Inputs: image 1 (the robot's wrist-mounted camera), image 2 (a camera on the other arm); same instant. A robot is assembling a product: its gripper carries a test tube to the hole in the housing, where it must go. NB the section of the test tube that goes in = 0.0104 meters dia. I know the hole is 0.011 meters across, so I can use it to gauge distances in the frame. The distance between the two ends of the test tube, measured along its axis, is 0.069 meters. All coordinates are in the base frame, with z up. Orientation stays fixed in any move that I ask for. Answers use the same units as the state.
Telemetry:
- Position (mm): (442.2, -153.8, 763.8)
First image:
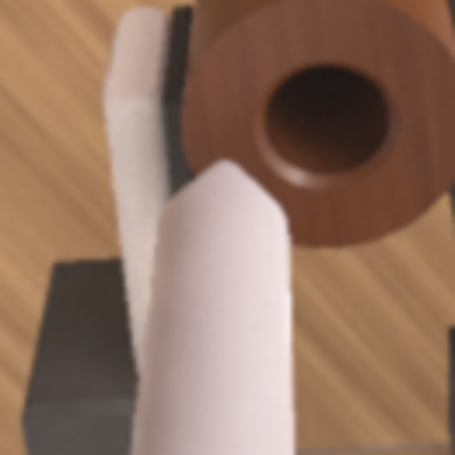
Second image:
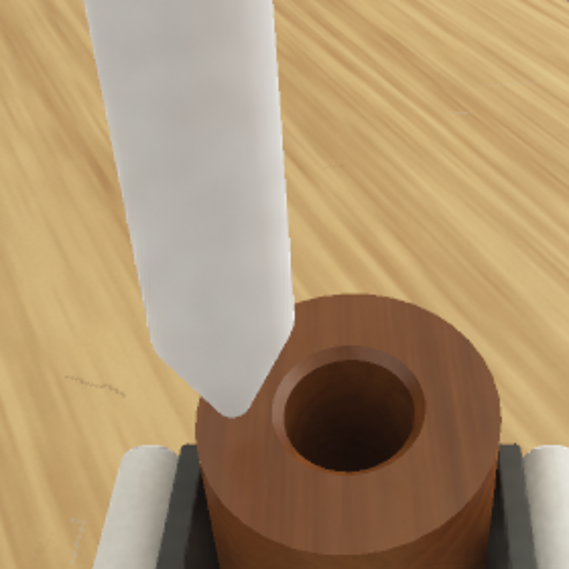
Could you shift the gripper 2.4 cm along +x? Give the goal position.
(466.2, -153.8, 763.8)
